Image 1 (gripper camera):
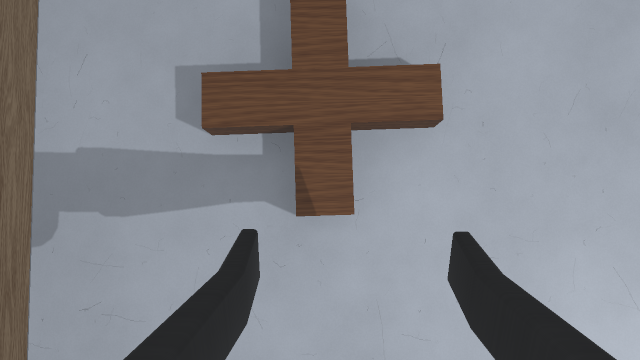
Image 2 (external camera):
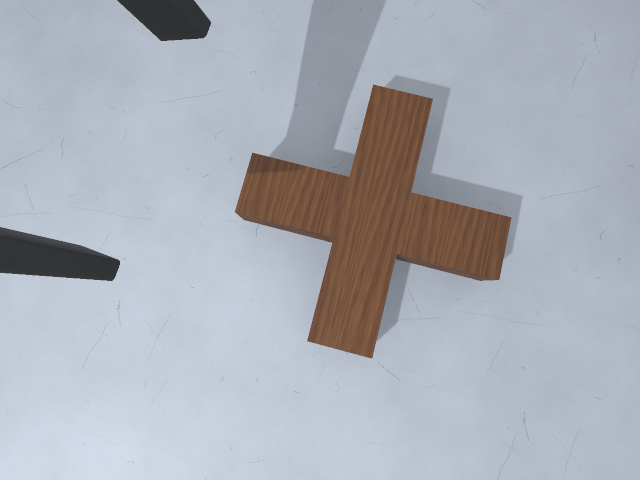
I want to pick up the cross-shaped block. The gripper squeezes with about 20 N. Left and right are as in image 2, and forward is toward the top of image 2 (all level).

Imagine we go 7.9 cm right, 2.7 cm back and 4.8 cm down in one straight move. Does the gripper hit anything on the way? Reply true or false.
false
